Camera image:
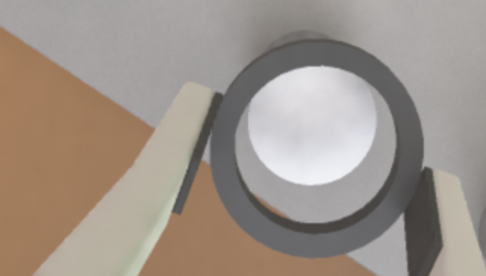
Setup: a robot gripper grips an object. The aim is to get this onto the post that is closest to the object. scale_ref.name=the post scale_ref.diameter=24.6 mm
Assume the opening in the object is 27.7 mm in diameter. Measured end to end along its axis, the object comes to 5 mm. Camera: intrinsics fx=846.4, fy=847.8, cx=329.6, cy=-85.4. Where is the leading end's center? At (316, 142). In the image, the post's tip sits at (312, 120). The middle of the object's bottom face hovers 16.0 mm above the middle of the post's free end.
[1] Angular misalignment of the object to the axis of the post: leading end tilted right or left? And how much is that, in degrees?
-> 0°
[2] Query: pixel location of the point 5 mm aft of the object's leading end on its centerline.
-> (317, 149)
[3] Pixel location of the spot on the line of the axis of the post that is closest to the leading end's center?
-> (316, 141)
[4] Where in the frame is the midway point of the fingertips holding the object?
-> (314, 153)
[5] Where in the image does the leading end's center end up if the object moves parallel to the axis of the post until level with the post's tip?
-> (311, 121)
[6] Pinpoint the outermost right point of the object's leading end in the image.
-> (418, 140)
